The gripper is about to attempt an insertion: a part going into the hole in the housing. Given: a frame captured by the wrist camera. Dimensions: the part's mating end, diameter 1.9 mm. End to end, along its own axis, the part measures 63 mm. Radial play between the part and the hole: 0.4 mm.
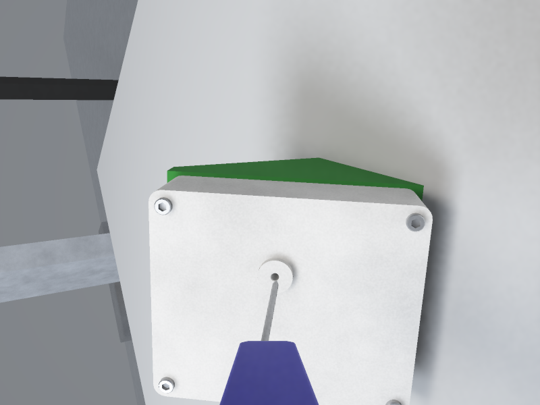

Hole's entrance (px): [275, 277]
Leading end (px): [276, 280]
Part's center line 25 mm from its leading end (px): [267, 327]
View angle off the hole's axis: 24°
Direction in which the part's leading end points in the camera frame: [0.11, -0.33, 0.94]
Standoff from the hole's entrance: 17.1 mm
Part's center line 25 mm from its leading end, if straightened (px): [267, 319]
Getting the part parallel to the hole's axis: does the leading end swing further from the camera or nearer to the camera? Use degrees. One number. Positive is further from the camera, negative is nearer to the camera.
5
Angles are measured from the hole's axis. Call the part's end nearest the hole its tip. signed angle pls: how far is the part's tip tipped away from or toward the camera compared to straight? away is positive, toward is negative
-5°
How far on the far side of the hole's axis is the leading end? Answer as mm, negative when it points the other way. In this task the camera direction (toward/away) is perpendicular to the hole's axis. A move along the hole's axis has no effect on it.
-6.7
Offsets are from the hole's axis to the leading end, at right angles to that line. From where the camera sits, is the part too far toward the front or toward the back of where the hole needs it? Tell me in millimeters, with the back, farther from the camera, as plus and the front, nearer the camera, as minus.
-6.7 mm
